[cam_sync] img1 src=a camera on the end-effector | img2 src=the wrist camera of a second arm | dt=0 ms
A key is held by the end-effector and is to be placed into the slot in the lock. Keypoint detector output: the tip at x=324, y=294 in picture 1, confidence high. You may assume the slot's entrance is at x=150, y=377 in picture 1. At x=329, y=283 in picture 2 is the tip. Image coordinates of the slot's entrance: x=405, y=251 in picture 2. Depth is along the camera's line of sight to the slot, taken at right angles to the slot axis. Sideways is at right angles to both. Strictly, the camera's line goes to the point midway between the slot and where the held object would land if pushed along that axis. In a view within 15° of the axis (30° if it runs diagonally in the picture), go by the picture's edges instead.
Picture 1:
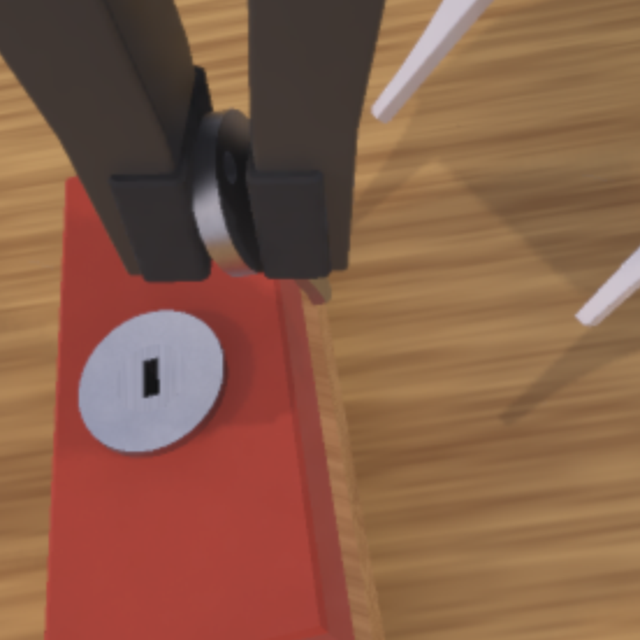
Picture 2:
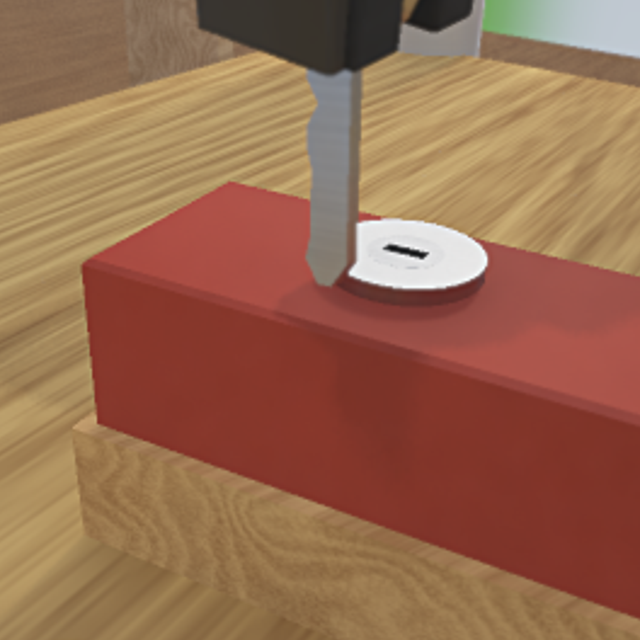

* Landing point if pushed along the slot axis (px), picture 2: x=326, y=348
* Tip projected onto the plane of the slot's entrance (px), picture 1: x=333, y=319
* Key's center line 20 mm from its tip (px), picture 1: x=284, y=247
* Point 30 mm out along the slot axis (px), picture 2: x=423, y=58
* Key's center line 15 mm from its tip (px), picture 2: x=331, y=160
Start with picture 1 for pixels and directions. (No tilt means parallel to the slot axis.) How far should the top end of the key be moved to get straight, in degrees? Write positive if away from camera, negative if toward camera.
+2.3°
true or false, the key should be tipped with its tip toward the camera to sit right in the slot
true
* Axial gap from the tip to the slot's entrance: 0.93 cm
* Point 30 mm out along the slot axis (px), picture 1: x=81, y=295
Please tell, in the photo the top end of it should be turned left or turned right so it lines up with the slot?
right
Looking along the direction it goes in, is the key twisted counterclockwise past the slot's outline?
No.
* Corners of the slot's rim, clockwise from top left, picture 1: x=142, y=361, x=158, y=357, x=160, y=394, x=143, y=398
